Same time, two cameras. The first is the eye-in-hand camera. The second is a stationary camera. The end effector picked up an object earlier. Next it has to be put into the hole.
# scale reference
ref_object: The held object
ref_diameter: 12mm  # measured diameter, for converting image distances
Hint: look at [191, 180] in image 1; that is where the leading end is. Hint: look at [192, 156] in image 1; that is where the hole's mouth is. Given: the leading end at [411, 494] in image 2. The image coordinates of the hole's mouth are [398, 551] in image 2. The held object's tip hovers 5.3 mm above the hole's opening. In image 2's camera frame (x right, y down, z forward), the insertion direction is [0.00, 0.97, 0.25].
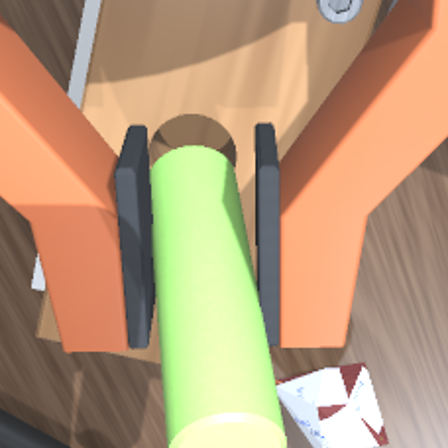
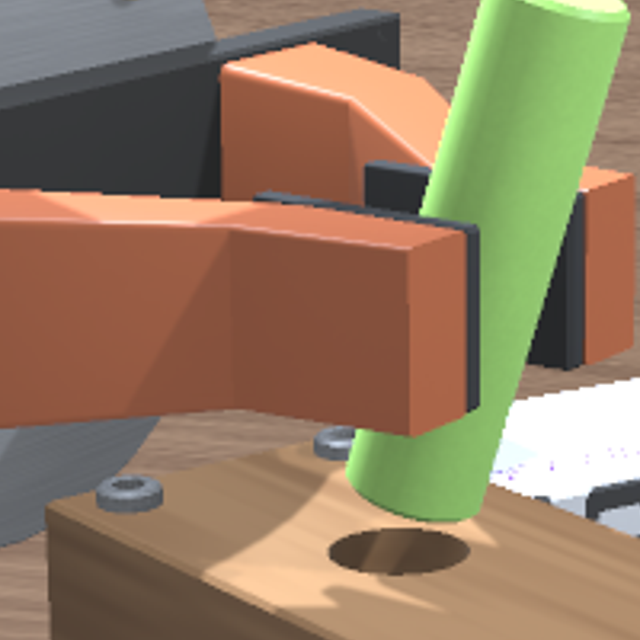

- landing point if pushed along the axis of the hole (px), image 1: [193, 165]
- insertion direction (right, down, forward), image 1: [-0.02, -0.46, 0.89]
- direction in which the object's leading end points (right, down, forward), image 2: [-0.28, 0.91, 0.30]
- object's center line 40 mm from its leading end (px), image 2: [542, 55]
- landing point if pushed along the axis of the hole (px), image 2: [411, 554]
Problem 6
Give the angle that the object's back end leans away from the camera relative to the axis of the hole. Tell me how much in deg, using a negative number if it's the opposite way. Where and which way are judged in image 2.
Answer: -5
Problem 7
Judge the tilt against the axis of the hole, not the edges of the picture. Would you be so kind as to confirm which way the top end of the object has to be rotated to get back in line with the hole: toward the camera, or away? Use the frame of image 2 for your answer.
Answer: Away
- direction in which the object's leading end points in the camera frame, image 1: [-0.13, -0.68, 0.72]
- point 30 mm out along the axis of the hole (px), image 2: [395, 210]
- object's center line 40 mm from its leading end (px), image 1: [222, 410]
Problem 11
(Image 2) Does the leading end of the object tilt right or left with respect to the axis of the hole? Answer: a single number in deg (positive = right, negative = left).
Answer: -16
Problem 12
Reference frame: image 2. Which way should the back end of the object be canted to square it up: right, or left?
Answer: It should be canted left.
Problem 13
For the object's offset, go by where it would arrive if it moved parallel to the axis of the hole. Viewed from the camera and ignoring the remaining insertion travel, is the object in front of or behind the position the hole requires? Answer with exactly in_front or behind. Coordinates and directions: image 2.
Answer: in_front
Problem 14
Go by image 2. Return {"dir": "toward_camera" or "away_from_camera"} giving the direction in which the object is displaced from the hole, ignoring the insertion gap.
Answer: {"dir": "toward_camera"}
